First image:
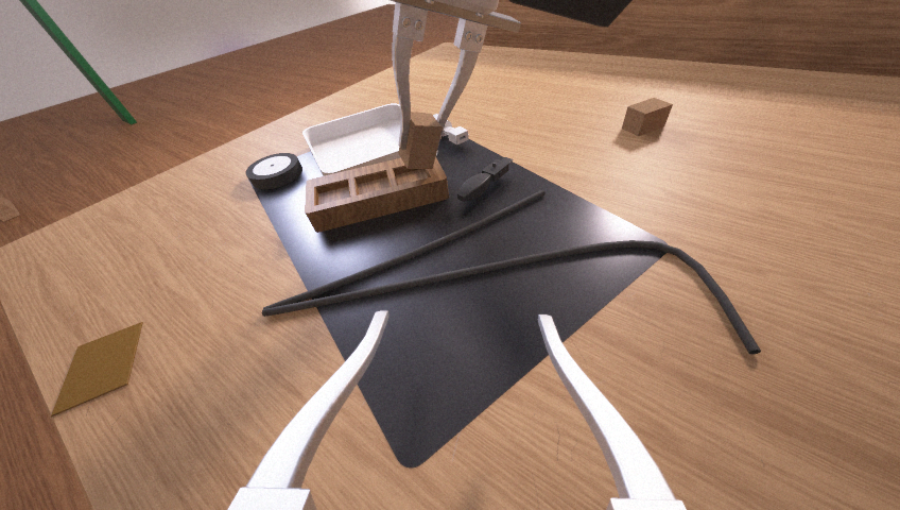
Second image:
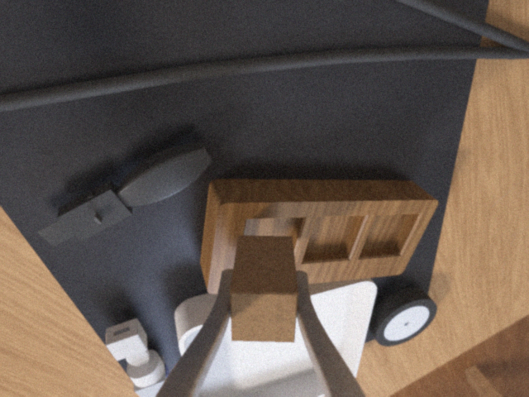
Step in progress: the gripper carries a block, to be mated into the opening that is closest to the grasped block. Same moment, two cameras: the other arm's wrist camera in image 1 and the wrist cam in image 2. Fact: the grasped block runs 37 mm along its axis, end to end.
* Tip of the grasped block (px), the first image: [415, 161]
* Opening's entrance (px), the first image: [410, 172]
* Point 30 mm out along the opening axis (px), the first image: [403, 139]
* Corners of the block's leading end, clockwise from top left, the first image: [399, 154], [422, 154], [431, 168], [407, 169]
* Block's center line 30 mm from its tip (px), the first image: [421, 127]
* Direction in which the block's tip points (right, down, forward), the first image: [-0.27, 0.68, 0.68]
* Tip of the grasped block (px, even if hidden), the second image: [264, 257]
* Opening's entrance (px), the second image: [270, 243]
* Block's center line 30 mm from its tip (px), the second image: [263, 304]
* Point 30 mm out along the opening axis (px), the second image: [295, 290]
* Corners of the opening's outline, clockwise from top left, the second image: [247, 220], [304, 218], [291, 263], [238, 268]
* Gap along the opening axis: 9.2 mm
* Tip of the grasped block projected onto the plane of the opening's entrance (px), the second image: [258, 244]
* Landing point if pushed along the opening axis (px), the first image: [417, 171]
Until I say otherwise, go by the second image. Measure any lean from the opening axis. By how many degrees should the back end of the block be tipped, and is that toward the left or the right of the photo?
14°, toward the right.
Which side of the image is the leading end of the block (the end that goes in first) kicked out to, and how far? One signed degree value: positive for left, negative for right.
-14°
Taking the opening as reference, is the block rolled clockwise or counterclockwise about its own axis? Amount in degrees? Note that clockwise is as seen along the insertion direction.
Counterclockwise, 9 degrees
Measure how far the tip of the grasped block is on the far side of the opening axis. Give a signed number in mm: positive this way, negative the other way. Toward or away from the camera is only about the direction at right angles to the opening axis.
-3.1
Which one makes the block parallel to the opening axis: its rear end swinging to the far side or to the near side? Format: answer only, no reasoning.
Far side
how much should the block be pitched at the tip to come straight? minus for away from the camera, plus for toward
+15°
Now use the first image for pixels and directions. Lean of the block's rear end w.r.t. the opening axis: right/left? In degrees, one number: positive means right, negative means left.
20
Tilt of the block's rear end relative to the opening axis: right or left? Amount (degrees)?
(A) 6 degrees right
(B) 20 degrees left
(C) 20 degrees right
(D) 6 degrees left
C
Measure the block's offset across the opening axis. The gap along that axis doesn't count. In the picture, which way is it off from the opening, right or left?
right
